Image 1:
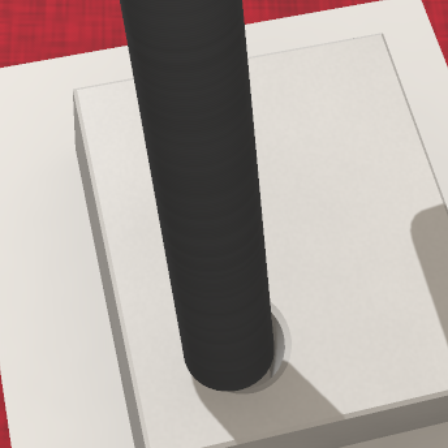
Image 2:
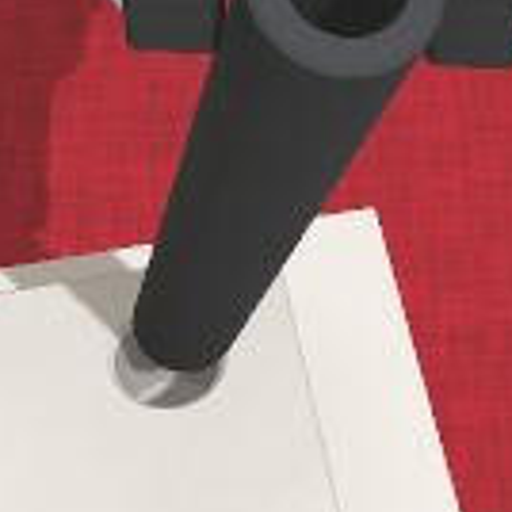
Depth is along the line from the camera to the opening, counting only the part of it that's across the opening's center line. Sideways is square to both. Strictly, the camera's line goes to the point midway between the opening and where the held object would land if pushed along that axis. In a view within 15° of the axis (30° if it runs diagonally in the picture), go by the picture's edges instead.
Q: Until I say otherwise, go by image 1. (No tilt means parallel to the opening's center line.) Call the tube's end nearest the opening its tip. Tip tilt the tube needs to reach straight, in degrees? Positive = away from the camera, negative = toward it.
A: +13°

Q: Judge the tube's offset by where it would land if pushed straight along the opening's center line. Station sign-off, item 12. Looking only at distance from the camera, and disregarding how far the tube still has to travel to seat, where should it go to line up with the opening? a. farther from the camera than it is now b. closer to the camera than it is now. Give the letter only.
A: a

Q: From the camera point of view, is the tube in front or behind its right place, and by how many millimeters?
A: In front, 3.2 mm

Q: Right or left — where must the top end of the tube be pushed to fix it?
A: It must be pushed to the right.

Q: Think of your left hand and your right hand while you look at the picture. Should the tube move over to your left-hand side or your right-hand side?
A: It should move over to the right-hand side.
